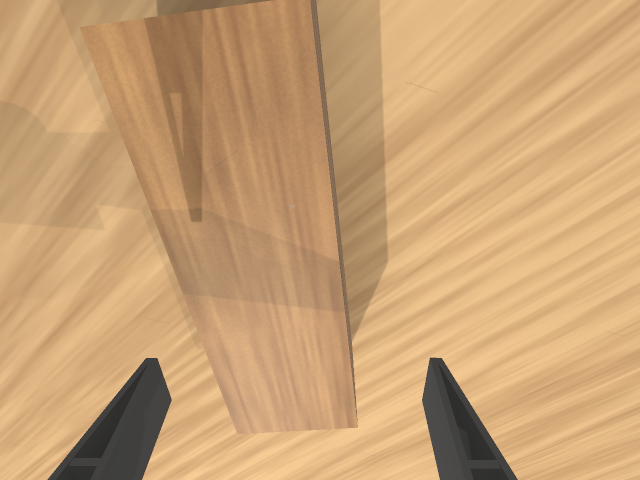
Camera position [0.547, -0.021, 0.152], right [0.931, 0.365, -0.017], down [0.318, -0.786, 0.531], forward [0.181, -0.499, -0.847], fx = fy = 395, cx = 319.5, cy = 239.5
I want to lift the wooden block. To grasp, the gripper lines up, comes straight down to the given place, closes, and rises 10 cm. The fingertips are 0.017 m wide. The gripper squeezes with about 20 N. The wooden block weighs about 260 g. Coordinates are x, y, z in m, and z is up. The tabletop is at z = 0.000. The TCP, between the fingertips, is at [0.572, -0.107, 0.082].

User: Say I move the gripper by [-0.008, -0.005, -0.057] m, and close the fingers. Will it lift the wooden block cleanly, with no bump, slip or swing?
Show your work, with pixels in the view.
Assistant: Open fingertips: [194, 262] and [372, 261]
Their height above the table: 0.024 m
Way in: clear.
The fingers overlap it by 0.025 m from their tips.
Width at the pads: 0.055 m
Once gripped, the pads press on it about 5° from head-on.
Weight: about 260 g
Center of mass: [270, 248], 0.007 m horizontally from the middle of where it's gripped
The pads can hold that.
Answer: Yes

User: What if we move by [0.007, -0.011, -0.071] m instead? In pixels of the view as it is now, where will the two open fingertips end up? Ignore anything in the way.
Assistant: [232, 265] and [393, 263]
